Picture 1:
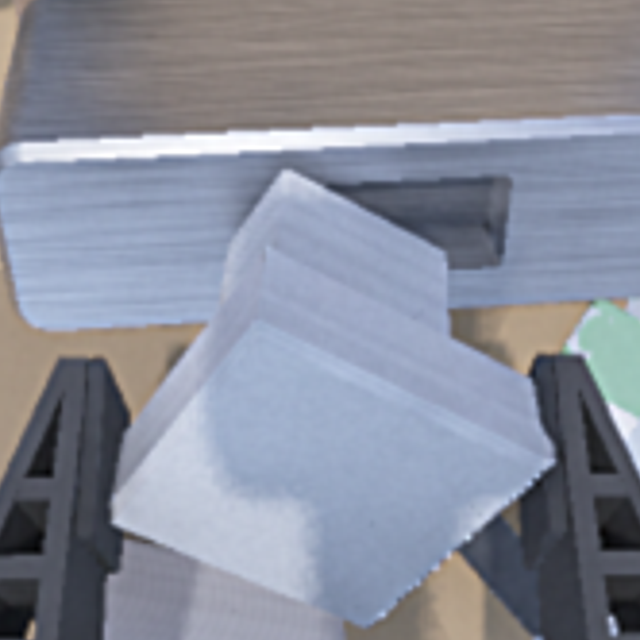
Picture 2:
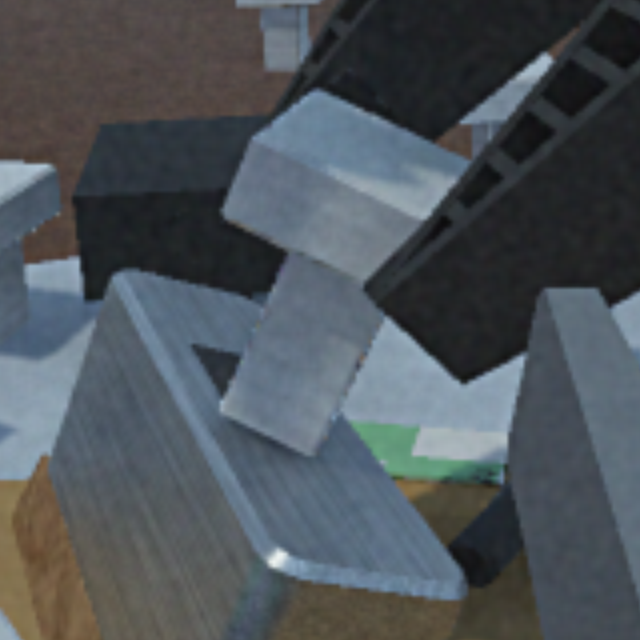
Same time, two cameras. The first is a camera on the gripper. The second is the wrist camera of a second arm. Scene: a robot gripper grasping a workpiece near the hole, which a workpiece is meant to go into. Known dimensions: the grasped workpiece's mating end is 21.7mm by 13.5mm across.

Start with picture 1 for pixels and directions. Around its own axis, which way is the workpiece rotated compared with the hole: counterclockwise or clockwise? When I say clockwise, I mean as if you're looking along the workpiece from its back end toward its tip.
Clockwise
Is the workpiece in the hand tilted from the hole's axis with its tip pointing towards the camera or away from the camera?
Away
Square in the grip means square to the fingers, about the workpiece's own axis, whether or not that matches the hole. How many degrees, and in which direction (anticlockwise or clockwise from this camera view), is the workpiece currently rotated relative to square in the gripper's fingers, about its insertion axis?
32°, clockwise
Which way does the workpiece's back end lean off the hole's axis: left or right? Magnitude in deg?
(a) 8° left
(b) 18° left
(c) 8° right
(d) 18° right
a
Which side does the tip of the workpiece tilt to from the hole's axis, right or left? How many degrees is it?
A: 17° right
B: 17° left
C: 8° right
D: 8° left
C
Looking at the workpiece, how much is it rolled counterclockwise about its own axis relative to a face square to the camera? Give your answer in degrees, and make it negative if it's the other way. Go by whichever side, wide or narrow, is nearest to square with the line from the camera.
-28
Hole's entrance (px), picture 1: (414, 227)
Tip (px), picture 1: (337, 251)
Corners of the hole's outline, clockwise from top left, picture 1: (319, 184), (513, 174), (502, 267), (320, 277)
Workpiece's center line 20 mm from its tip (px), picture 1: (328, 374)
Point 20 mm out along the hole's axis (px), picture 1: (441, 346)
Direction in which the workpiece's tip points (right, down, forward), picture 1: [0.05, -0.61, 0.79]
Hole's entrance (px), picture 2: (253, 385)
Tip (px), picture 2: (286, 401)
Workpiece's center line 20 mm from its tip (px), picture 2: (346, 272)
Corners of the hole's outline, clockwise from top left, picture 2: (188, 342), (274, 362), (323, 431), (230, 412)
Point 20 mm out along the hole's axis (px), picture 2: (304, 254)
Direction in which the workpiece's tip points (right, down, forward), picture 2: [-0.35, 0.85, 0.39]
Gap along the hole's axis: 2.5 mm
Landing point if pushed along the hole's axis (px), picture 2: (280, 417)
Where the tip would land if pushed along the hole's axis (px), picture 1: (335, 237)
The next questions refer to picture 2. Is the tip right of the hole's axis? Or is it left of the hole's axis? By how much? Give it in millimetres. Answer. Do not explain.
4.9 mm right
